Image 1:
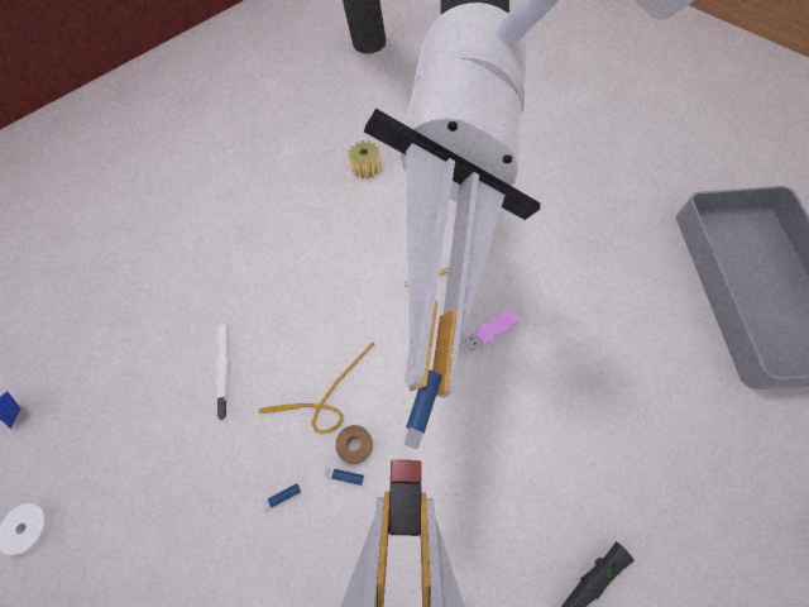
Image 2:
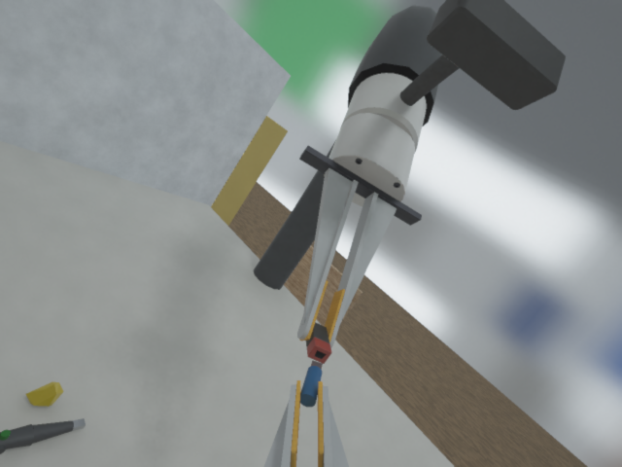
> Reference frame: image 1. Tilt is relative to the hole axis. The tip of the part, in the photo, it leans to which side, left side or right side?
left
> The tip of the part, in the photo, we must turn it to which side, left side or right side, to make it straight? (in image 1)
right
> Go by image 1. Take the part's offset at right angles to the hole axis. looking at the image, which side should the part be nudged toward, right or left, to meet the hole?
left
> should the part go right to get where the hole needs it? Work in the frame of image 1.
no
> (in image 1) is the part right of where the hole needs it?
yes
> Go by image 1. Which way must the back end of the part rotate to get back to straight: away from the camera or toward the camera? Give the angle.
Away from the camera, 2°
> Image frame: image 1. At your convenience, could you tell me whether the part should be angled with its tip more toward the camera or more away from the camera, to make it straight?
Toward
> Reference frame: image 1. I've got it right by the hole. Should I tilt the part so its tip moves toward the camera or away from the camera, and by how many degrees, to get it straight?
Tip toward the camera, 2°
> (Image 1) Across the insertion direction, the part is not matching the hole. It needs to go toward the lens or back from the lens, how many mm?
Toward the lens, 2 mm.
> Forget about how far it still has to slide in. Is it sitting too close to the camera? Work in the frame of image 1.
No
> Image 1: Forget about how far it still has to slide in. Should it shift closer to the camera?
Yes
